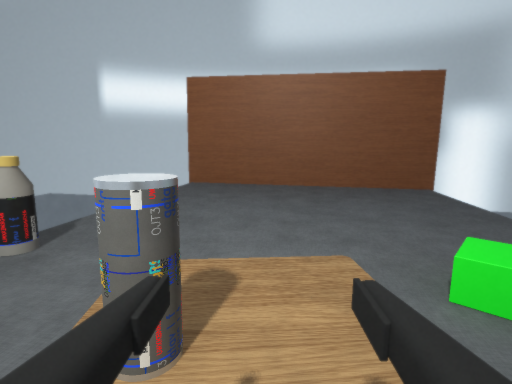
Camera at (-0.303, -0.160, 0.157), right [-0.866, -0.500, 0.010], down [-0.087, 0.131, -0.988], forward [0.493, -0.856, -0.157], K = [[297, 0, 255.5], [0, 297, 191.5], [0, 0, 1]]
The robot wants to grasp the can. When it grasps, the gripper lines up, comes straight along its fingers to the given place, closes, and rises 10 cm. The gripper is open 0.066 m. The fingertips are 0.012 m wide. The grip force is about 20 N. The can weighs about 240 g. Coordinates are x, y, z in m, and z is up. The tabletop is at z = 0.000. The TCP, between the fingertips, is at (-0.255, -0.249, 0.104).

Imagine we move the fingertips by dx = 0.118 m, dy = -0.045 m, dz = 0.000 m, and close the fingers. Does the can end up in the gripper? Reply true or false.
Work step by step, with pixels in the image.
Open fingertips: (94, 219) and (189, 221)
Their height above the table: 0.104 m
Way in: clear.
The fingers overlap it by 0.024 m from their tips.
Width at the pads: 0.052 m
Once gripped, the pads press on it about 10° from head-on.
Weight: about 240 g
Center of mass: (142, 269)
The pads can hold that.
Answer: true

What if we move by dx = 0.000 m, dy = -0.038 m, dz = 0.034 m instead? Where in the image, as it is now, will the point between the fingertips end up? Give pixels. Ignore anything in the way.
(302, 186)

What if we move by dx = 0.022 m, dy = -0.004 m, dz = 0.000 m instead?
(217, 274)
